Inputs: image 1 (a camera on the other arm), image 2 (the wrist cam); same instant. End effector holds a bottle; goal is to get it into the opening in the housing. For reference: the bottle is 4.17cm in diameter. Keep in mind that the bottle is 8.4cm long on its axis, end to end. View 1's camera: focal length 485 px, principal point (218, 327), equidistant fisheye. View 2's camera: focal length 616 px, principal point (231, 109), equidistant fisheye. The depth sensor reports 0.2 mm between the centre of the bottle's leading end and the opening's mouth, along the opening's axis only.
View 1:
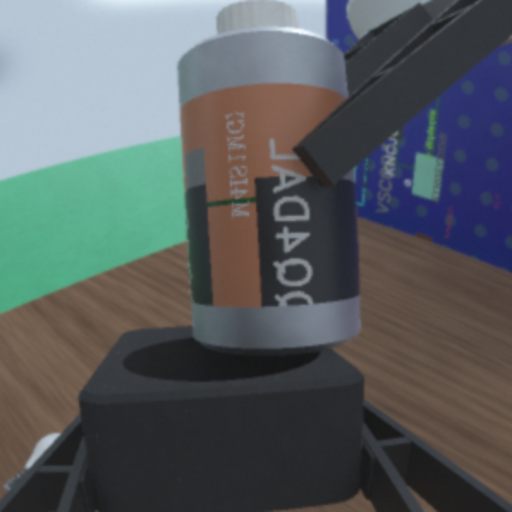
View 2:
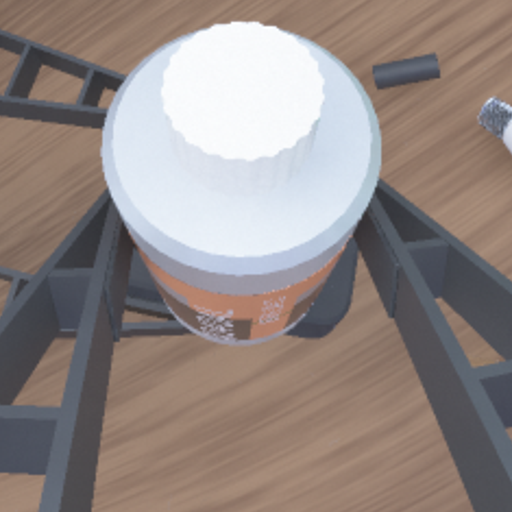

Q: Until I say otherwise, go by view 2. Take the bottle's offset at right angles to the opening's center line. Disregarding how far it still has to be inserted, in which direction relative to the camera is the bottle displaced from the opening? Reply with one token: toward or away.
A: toward

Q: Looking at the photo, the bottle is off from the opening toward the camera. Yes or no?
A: Yes

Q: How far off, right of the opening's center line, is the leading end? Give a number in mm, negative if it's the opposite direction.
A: 7
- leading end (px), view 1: (277, 337)
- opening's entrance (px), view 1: (221, 353)
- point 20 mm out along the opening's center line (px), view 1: (215, 264)
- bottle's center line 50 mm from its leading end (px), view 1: (266, 138)
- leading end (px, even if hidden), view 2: (239, 265)
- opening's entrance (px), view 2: (206, 202)
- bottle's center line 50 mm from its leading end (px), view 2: (240, 188)
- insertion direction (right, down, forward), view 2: [0.01, 0.50, 0.87]
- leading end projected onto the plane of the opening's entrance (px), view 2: (239, 265)
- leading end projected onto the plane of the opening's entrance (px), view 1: (277, 338)
